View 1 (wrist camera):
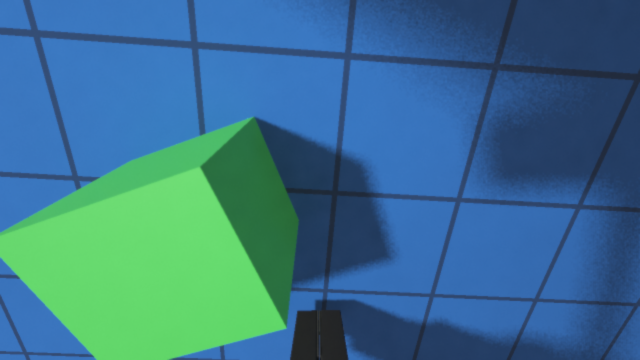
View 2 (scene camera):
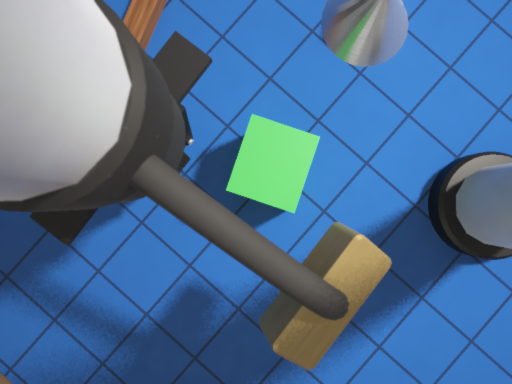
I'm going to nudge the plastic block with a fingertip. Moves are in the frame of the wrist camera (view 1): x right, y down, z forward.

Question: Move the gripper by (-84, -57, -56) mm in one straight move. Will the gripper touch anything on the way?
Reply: Yes.
